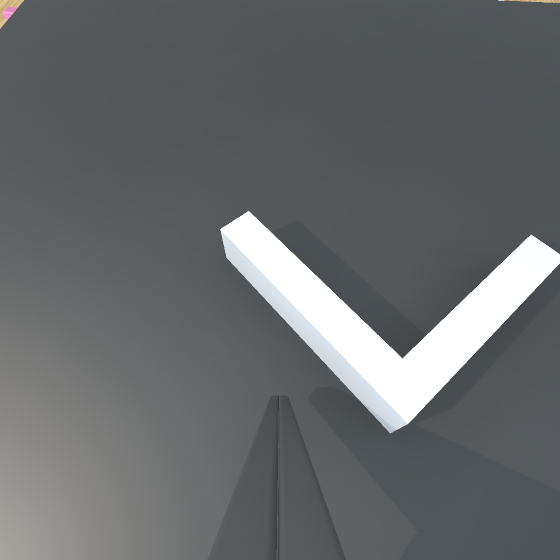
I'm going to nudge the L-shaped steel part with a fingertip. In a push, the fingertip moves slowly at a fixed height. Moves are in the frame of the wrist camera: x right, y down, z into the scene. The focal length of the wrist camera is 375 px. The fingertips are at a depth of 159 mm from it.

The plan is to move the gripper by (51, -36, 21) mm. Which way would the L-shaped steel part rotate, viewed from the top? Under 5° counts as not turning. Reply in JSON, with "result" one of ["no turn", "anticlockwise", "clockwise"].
{"result": "no turn"}
